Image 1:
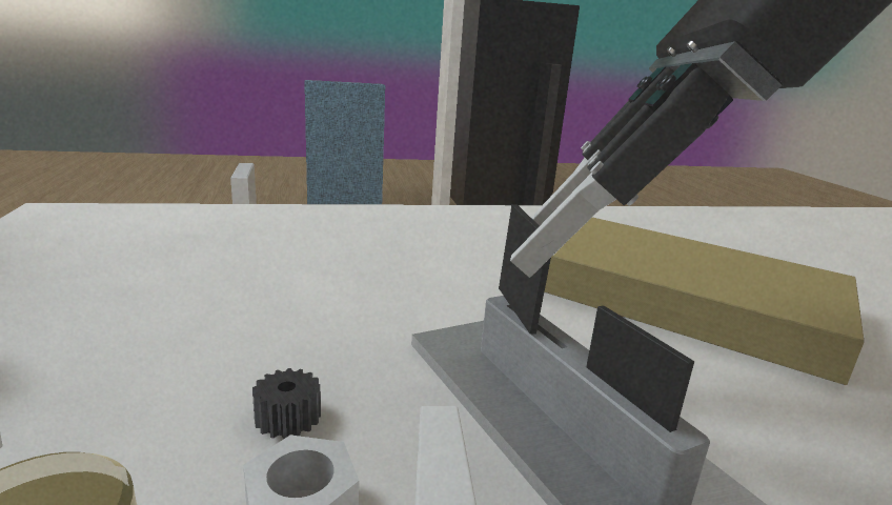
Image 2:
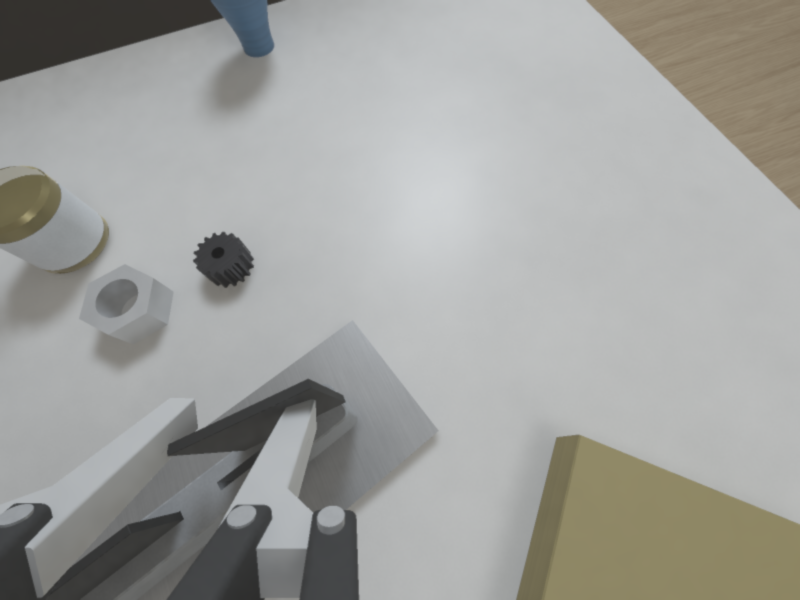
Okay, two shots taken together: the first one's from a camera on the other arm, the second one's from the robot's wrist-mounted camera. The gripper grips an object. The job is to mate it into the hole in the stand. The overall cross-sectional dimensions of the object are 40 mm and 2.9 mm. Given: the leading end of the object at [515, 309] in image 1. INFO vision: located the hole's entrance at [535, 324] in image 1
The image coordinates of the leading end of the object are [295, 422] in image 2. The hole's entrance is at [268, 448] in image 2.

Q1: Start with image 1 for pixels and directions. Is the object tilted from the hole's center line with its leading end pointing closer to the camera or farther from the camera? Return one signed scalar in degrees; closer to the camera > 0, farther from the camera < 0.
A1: -2
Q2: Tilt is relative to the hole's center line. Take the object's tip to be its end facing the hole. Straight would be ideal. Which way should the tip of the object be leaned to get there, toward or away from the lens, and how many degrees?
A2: Toward the lens, 2°
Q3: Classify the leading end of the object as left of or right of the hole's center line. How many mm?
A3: 9 mm left
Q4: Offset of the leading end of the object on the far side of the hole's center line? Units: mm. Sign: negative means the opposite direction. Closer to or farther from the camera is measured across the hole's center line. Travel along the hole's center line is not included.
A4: 9
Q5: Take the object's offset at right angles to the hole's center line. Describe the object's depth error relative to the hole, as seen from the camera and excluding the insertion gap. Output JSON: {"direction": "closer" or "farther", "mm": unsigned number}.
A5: {"direction": "farther", "mm": 9}
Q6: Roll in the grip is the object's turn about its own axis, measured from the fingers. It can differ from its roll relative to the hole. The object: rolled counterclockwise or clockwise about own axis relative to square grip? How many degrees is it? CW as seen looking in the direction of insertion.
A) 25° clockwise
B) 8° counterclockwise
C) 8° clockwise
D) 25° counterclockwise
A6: D
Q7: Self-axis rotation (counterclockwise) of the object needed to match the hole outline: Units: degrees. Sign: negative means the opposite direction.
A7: 13
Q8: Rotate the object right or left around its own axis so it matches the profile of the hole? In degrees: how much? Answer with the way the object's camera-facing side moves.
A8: 13° right
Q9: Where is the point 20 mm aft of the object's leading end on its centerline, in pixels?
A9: [522, 269]
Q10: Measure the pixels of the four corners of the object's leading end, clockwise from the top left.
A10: [498, 288], [504, 288], [536, 334], [529, 334]
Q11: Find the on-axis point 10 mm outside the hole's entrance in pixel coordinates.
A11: [538, 304]
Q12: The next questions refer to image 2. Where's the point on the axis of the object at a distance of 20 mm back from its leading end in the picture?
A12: [273, 420]
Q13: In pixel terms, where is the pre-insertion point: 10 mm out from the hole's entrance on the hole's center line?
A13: [257, 448]
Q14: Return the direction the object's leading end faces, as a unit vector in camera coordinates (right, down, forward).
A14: [0.08, 0.34, 0.94]
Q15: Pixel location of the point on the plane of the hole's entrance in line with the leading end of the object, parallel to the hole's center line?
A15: [296, 422]
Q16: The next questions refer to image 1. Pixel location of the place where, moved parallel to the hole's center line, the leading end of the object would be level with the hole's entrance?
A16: [515, 312]
